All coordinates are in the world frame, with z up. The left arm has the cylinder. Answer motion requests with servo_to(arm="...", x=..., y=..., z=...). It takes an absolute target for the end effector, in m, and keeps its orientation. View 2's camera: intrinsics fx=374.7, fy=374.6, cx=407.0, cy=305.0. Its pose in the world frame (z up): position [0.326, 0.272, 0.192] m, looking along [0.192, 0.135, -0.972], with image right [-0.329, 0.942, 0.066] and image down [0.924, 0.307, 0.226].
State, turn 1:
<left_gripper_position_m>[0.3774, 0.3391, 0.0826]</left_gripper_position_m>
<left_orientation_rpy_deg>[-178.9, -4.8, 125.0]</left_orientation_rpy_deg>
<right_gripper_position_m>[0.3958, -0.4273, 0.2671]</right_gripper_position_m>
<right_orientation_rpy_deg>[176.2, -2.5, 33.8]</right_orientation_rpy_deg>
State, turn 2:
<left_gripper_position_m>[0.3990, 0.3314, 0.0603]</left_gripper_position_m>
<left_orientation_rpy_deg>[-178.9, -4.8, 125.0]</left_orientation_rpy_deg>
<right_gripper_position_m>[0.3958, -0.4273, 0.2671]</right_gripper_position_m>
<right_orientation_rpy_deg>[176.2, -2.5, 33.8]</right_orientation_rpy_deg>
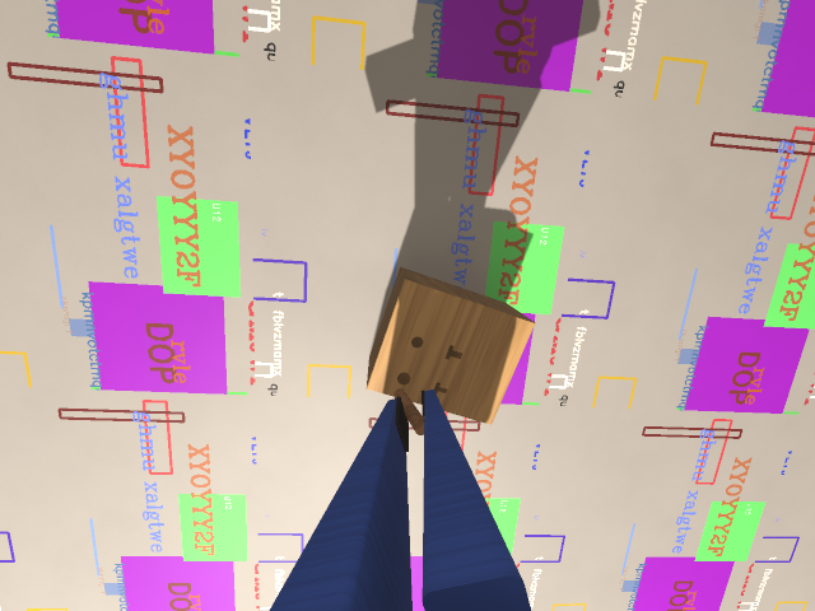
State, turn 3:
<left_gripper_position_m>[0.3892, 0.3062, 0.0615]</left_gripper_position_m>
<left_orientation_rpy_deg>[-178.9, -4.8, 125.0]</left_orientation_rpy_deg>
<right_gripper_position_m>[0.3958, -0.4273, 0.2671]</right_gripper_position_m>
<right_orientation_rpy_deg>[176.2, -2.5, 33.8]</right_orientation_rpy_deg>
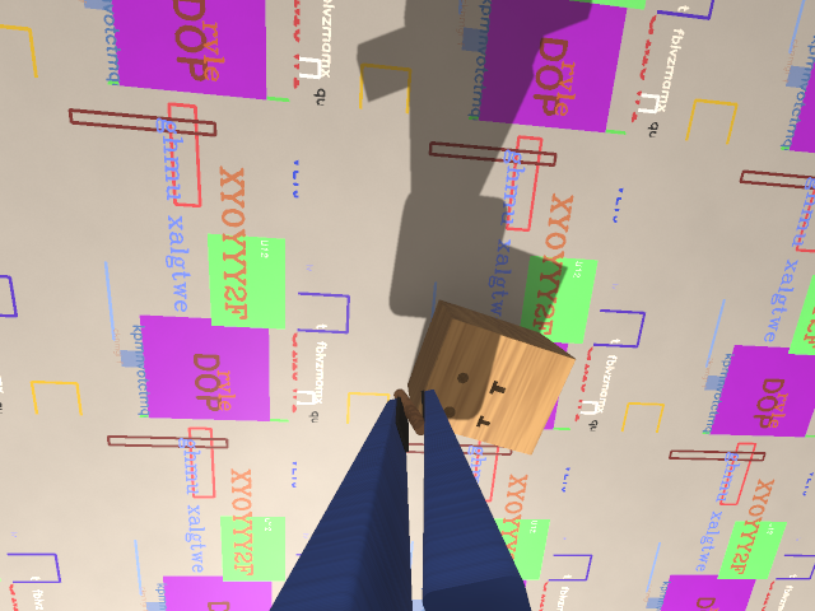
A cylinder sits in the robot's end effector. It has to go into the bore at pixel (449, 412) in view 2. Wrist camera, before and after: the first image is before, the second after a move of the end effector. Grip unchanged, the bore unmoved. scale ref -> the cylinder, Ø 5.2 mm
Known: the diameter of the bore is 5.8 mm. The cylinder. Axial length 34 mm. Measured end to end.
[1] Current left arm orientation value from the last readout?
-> [-178.9, -4.8, 125.0]
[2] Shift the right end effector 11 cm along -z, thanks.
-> servo_to(arm="right", x=0.3958, y=-0.4273, z=0.1571)
